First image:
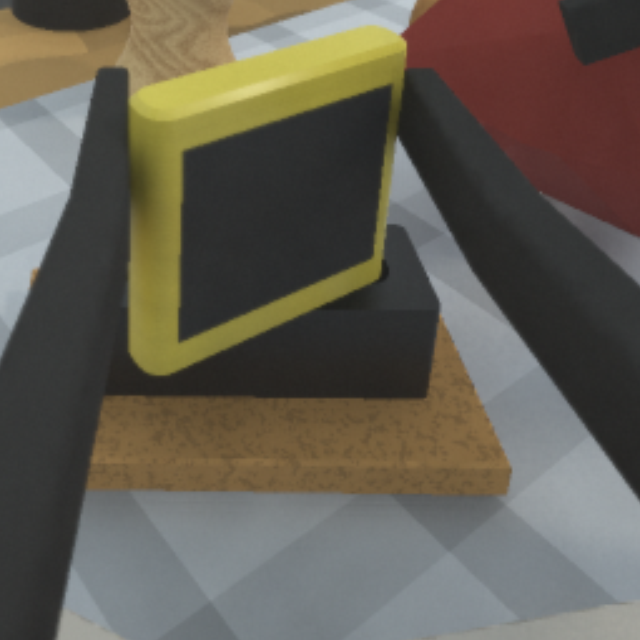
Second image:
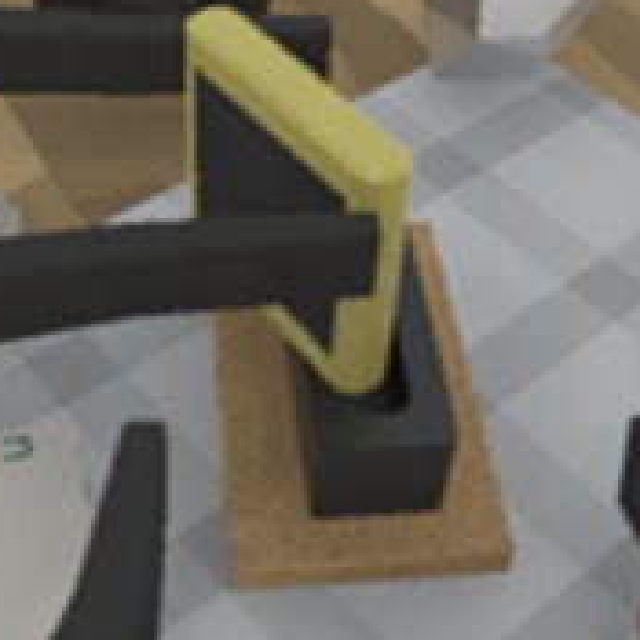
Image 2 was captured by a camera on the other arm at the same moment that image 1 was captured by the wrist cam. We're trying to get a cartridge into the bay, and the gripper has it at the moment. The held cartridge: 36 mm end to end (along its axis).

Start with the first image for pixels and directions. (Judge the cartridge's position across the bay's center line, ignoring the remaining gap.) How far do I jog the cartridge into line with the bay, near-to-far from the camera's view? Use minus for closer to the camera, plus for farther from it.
+11 mm
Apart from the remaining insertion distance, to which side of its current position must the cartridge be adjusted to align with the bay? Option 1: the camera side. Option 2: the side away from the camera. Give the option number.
2
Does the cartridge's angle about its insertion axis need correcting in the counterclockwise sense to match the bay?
No.
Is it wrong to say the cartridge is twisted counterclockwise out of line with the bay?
No
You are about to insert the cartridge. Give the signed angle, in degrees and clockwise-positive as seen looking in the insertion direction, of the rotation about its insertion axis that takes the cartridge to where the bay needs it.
+30°
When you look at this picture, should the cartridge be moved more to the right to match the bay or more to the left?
left
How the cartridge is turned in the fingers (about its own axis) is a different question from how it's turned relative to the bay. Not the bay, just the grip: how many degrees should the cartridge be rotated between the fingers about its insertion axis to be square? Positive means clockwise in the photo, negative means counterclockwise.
30°
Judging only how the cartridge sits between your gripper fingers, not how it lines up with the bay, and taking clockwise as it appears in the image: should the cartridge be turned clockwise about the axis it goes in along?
Yes
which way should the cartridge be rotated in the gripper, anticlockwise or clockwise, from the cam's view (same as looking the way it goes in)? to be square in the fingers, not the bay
clockwise
